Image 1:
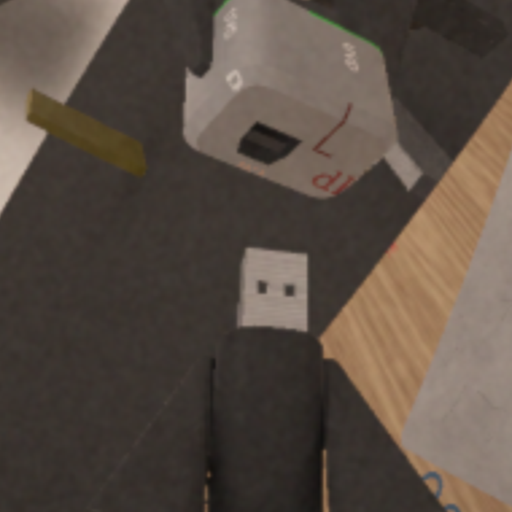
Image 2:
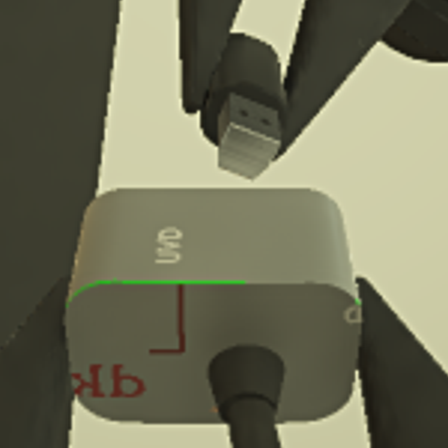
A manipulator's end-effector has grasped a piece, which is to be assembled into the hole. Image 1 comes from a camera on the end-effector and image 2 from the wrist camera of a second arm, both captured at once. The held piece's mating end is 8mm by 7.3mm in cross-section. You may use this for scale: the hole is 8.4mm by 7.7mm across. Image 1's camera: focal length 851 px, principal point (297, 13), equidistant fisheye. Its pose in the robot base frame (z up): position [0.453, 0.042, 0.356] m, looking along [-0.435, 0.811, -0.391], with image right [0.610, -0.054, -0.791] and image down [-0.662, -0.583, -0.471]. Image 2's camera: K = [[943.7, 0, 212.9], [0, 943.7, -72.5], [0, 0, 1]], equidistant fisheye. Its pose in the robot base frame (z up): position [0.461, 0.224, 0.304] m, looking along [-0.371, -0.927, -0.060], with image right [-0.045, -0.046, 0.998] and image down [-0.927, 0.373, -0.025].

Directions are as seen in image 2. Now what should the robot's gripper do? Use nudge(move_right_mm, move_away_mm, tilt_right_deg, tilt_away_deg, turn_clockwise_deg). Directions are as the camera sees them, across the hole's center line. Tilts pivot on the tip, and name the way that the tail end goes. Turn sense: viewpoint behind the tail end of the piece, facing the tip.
nudge(-1.3, 1.8, 0, -6, 23)
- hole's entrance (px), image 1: (266, 145)
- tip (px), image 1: (271, 262)
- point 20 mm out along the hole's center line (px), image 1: (270, 254)
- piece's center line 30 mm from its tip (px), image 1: (264, 480)
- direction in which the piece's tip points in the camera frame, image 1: [0.01, -0.70, 0.71]
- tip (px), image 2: (245, 154)
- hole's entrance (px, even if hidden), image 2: (241, 262)
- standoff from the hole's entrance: 22.9 mm
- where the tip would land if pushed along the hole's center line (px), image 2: (251, 251)
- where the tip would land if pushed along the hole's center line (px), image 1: (266, 136)
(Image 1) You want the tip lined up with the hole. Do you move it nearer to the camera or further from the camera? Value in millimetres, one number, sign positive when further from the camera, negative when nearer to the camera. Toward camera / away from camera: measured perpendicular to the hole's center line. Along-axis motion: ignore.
2.2
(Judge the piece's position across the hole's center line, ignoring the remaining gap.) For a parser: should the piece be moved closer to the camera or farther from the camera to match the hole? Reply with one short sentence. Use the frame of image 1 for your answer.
It should be moved farther from the camera.
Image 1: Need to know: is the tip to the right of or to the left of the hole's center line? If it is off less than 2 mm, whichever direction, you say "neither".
neither
